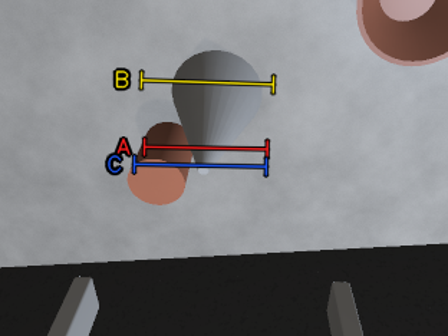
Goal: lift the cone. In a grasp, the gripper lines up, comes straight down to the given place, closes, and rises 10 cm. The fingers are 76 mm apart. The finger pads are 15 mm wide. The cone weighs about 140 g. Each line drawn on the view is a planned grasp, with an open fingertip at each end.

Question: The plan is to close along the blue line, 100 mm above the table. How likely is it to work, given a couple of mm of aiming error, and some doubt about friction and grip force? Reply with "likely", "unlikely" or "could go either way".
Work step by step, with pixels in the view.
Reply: Open fingertips: (134, 164) and (266, 166)
Way in: clear.
The fingers overlap it by 4 mm from their tips.
Width at the pads: 7 mm
Once gripped, the pads press on it about 20° from head-on.
Weight: about 140 g
Center of mass: (214, 110), 0 mm horizontally from the middle of where it's gripped
The pads can hold that.
Answer: likely
